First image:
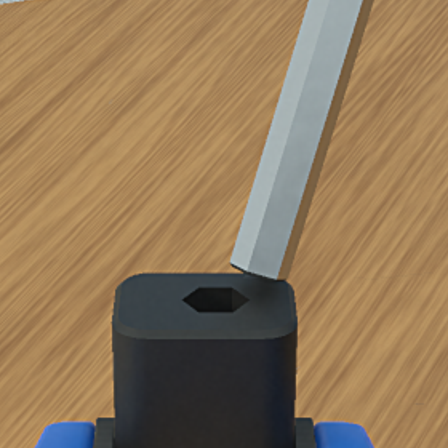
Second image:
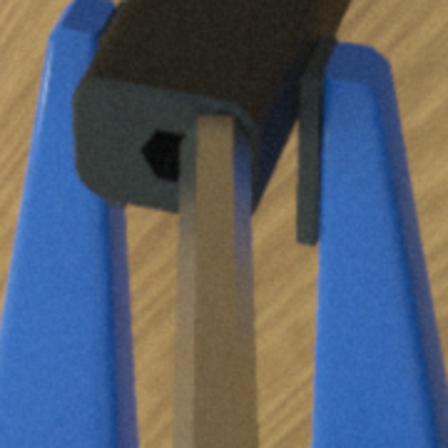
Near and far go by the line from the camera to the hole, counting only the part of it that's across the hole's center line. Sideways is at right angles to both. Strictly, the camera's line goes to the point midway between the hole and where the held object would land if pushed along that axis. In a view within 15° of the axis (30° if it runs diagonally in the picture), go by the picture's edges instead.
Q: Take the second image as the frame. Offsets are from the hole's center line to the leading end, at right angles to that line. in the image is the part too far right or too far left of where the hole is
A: too far right
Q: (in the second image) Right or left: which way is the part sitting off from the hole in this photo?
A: right
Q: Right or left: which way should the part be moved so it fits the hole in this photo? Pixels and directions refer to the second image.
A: left
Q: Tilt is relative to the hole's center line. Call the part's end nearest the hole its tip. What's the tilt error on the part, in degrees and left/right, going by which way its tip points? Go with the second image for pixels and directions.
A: 10.0° left
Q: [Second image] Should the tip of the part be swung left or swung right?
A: It should be swung right.
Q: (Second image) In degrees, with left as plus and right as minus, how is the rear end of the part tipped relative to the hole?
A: -10.0°
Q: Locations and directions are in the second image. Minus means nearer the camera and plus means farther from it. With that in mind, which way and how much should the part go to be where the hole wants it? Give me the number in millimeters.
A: +5.0 mm
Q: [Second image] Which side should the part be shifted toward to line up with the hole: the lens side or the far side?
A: the far side
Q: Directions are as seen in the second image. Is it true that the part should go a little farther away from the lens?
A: Yes
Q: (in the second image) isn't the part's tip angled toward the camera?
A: no
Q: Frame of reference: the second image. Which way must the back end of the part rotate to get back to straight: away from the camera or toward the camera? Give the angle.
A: Away from the camera, 20.4°
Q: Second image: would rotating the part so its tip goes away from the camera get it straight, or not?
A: no
